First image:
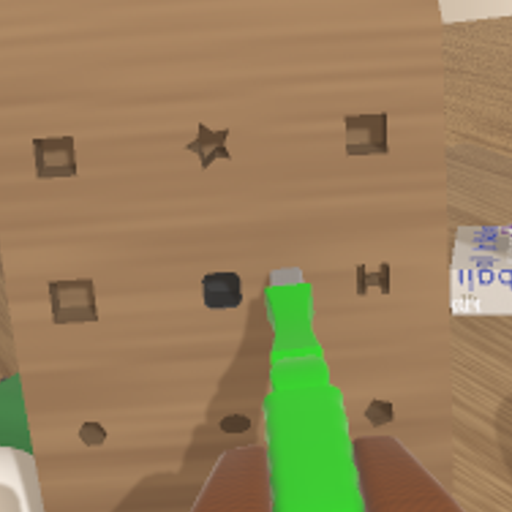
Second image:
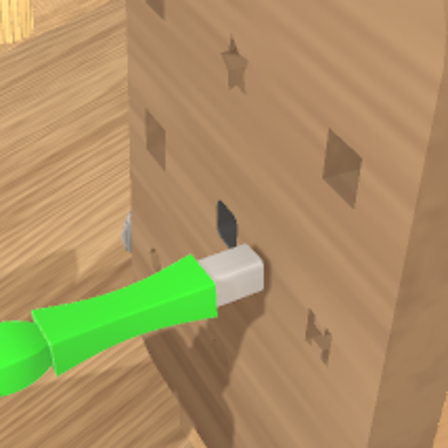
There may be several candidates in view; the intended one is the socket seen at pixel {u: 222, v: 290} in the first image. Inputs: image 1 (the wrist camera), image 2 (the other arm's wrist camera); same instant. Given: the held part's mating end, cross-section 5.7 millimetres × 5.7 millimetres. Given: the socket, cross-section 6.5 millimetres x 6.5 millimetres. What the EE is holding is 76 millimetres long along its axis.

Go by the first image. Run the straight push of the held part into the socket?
No. Tilt the held part's rear end 4° toward the viewer, pivoting on its tip. Move the held part 12 mm to the left and 2 mm away from the viewer. Then push it straight in.
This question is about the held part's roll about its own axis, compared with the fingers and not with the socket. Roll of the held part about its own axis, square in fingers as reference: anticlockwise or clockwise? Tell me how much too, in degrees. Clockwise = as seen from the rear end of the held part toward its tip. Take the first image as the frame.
2° anticlockwise
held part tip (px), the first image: (286, 282)
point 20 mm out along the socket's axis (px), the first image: (219, 333)
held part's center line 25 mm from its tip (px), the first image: (295, 346)
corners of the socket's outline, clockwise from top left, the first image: (202, 274), (238, 272), (241, 306), (205, 308)
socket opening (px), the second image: (226, 226)
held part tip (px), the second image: (254, 266)
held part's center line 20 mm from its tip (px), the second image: (126, 313)
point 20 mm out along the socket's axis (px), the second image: (104, 259)
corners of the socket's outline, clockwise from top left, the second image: (218, 197), (237, 220), (235, 254), (216, 231)
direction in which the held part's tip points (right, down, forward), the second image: [0.90, -0.33, 0.27]
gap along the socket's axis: 1 mm
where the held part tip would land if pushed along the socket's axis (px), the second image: (263, 264)
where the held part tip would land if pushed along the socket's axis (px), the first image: (286, 279)
